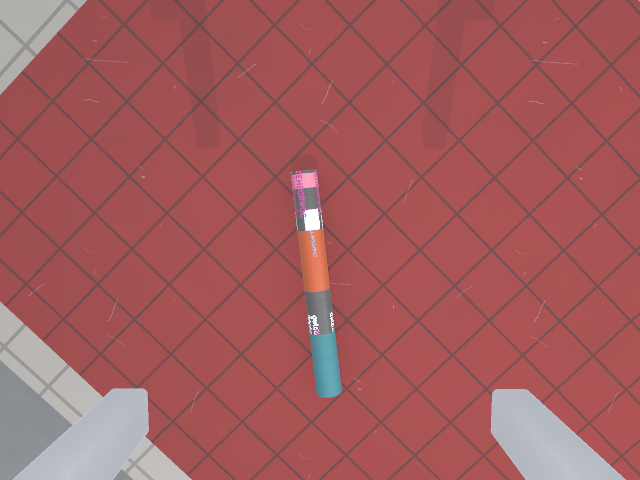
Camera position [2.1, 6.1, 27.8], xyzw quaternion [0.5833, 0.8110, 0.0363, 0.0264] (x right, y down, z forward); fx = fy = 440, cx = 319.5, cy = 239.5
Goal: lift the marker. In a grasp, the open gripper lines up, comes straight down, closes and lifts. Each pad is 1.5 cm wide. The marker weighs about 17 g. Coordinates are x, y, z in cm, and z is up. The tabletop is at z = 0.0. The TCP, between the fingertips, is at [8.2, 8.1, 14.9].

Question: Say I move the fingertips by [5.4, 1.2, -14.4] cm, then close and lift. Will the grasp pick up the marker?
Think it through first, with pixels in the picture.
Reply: Open fingertips: [229, 386] and [391, 386]
Their height above the table: 0.5 cm
Way in: clear.
The fingers overlap it by 1.1 cm from their tips.
Width at the pads: 1.6 cm
Once gripped, the pads press on it head-on.
Weight: about 17 g
Center of mass: [316, 284], 6.6 cm horizontally from the middle of where it's gripped
The pads can hold that.
Answer: Yes.

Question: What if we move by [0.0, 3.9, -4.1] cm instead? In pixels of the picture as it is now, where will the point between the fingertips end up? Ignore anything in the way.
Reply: [411, 391]

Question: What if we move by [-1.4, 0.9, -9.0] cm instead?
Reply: [345, 306]

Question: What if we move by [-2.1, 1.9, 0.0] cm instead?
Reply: [402, 367]

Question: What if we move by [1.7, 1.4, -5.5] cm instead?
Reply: [338, 396]

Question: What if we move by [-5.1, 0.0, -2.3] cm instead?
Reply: [366, 245]

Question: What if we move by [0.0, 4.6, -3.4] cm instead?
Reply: [433, 404]

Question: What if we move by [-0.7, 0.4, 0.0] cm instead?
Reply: [338, 394]
